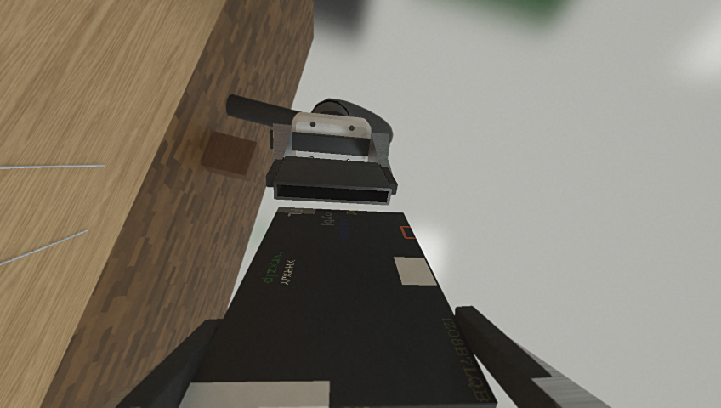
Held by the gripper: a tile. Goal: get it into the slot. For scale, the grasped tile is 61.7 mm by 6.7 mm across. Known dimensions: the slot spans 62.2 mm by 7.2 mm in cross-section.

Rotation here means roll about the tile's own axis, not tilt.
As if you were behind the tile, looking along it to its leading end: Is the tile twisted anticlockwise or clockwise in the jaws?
clockwise
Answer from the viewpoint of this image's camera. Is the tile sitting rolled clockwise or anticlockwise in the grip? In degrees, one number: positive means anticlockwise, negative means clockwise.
-4
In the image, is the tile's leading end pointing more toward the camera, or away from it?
away
